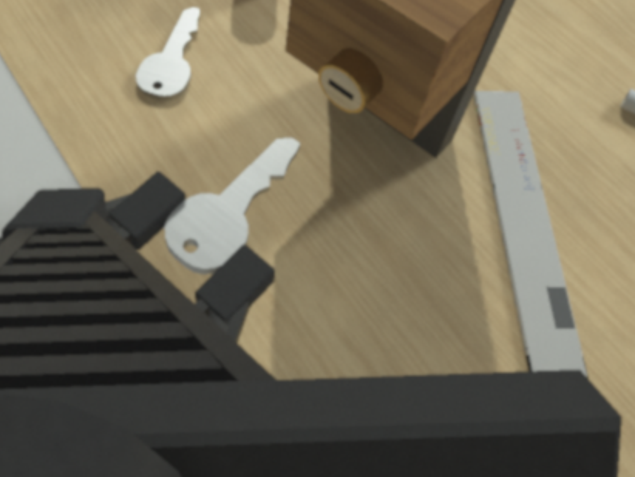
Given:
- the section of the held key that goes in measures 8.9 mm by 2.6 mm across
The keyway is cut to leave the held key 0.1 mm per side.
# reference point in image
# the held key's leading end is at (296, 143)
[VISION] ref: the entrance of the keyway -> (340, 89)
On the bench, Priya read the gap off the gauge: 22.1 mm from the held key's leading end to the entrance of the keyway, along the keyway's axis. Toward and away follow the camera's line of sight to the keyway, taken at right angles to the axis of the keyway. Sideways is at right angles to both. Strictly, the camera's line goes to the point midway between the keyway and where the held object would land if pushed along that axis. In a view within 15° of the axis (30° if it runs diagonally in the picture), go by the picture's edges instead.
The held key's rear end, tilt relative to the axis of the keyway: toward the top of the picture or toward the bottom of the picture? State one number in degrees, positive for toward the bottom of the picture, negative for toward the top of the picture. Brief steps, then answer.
Leading end at (296, 143)
30 mm back along its center line: (225, 214)
If it were straight, that would be at (222, 212)
The difference has a component of 3.0 px toward the bottom of the picture
At about 3.8 px/mm, that's 3.0 / 3.8 = 0.8 mm
Its rear end leans asin(0.8 / 30) = 2° that way, so its leading end points toward the top of the picture
=> 2

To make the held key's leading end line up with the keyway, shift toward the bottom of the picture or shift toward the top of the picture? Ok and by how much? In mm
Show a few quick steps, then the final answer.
Leading end at (296, 143), keyway at (340, 89)
Gap along the axis ≈ 22.1 mm
Pushed straight in, it lands at (344, 97)
Its miss has a component of 8.4 px toward the bottom of the picture
Scale that way ≈ 3.42 px/mm
Offset = 8.4 / 3.42 = 2.5 mm
=> Up, 2.5 mm
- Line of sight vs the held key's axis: 62°
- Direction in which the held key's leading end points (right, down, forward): [0.65, -0.61, 0.45]
